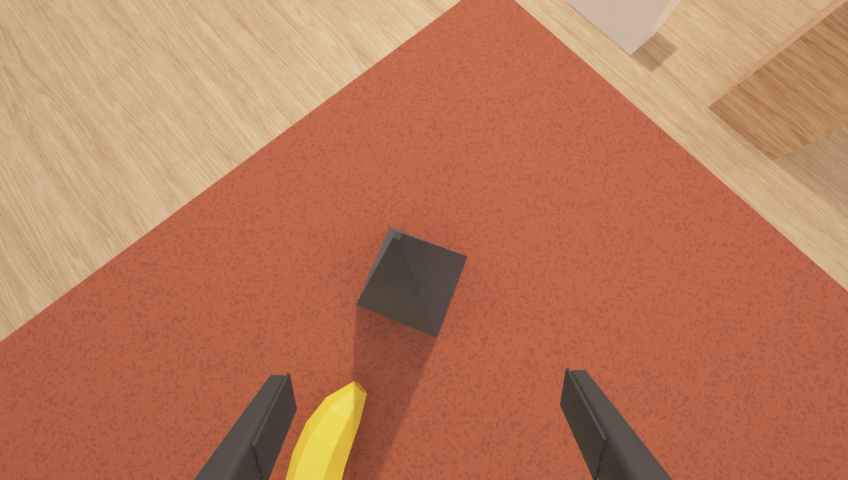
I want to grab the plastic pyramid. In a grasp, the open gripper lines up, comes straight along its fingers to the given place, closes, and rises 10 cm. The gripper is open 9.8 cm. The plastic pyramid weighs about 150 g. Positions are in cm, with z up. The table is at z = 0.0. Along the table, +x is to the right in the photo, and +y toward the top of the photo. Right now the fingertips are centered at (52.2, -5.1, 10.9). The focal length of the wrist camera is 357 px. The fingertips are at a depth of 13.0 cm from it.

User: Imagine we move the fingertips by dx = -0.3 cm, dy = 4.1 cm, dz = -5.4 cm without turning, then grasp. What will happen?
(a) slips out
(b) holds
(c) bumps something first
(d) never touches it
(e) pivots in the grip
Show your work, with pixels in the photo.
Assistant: Open fingertips: (330, 291) and (512, 287)
Their height above the table: 5.5 cm
Way in: clear.
The fingers overlap it by 2.1 cm from their tips.
Width at the pads: 3.7 cm
Once gripped, the pads press on it about 20° from head-on.
Weight: about 150 g
Center of mass: (410, 273)
The pads can hold that.
Answer: b

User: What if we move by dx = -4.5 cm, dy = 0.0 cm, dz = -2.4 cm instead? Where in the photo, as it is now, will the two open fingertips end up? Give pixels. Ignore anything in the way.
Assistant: (209, 380) and (436, 376)

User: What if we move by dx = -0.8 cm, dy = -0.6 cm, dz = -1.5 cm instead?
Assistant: (286, 399) and (531, 395)
